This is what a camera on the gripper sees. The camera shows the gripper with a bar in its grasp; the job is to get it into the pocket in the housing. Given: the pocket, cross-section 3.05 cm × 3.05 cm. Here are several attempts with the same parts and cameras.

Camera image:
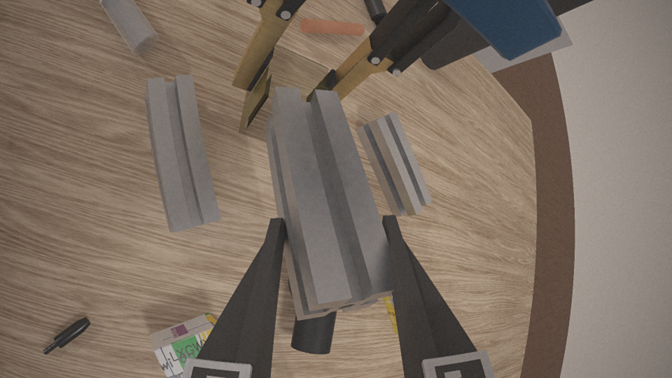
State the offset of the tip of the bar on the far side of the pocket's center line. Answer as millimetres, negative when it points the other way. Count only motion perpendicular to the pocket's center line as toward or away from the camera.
-18
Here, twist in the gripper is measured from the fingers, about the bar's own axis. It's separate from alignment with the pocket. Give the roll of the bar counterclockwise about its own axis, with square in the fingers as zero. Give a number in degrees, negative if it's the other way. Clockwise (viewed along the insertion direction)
-19
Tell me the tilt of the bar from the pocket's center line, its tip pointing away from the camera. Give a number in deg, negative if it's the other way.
+5

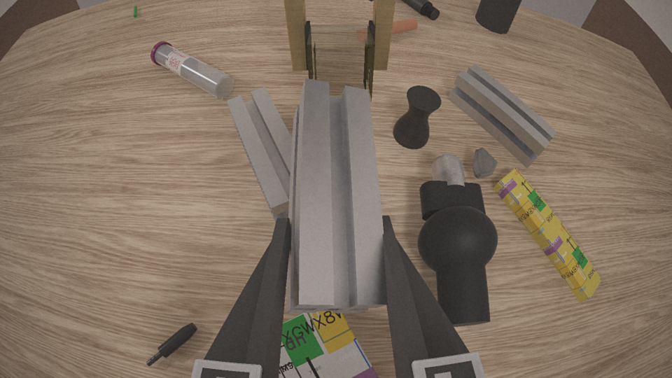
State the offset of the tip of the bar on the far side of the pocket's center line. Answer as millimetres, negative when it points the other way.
+1
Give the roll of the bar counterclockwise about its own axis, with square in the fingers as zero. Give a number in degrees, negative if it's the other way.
-16
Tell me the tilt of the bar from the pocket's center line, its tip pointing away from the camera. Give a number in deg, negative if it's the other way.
-17
